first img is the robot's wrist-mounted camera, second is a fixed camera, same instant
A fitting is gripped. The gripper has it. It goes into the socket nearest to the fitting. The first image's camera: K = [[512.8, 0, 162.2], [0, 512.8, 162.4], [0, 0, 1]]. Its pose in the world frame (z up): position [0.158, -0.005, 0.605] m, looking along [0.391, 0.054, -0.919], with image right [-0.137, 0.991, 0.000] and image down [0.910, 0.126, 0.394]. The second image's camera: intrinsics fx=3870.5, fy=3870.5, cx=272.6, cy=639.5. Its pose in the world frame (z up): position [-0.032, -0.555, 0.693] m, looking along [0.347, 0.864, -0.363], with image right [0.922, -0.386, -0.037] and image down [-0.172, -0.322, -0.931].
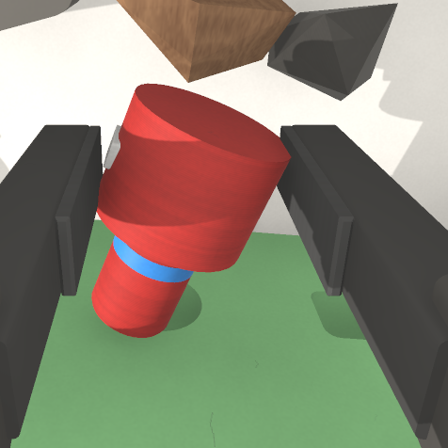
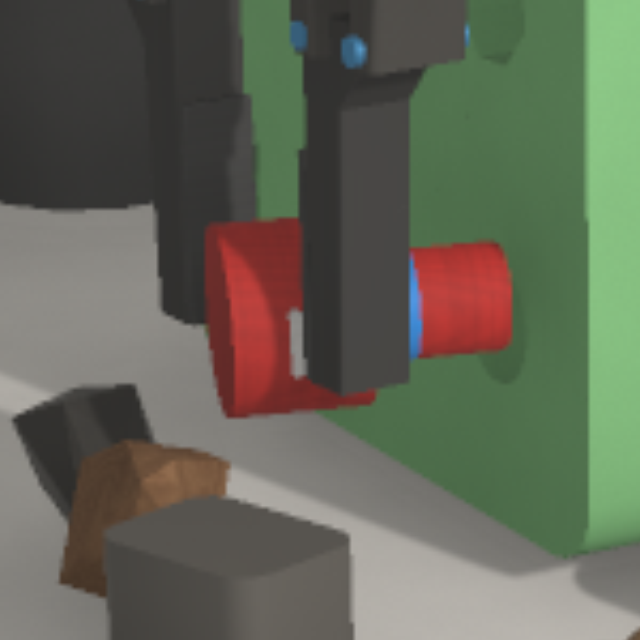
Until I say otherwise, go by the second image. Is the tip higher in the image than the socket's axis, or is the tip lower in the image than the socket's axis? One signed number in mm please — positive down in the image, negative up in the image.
-4
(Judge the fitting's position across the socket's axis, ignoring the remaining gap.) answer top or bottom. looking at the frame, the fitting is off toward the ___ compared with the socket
top
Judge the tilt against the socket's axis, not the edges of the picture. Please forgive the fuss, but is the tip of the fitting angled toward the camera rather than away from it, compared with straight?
Yes
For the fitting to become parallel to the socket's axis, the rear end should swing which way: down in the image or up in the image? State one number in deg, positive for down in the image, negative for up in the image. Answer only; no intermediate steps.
4.4
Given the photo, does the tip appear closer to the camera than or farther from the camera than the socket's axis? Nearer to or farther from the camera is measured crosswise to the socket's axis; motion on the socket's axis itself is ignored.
closer
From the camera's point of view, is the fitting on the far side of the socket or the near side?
The near side
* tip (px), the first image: [129, 308]
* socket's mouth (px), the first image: [158, 300]
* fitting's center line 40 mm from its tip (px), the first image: [199, 151]
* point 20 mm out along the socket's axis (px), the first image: [166, 227]
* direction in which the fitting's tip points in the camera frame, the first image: [-0.36, 0.86, 0.36]
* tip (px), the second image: [501, 295]
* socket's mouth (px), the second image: [496, 322]
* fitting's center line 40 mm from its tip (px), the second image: [261, 317]
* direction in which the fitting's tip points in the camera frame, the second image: [0.99, -0.10, 0.13]
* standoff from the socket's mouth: 3 mm
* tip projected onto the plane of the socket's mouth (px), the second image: [515, 292]
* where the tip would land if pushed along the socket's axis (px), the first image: [128, 317]
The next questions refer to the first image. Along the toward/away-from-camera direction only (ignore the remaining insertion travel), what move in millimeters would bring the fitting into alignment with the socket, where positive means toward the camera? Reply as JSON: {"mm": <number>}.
{"mm": -7}
